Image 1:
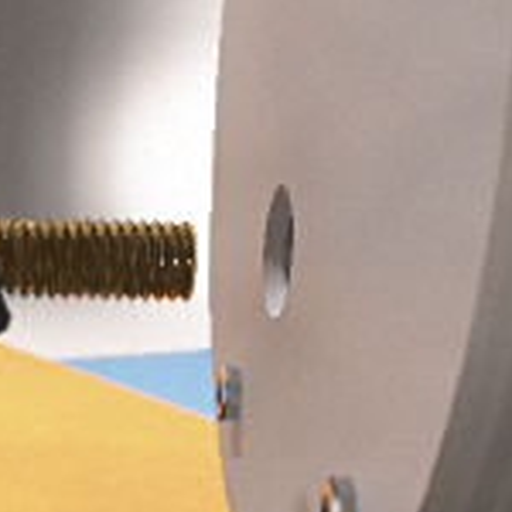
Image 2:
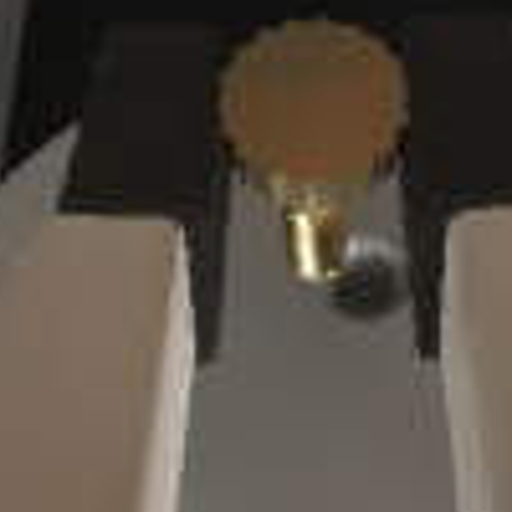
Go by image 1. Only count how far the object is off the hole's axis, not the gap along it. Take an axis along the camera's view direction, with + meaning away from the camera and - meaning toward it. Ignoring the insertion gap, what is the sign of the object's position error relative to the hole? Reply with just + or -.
-
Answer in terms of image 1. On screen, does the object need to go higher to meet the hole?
Yes
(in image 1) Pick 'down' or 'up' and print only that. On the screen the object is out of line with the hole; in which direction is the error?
down
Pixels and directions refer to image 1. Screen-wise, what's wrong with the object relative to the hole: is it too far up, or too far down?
It's too far down on the screen.
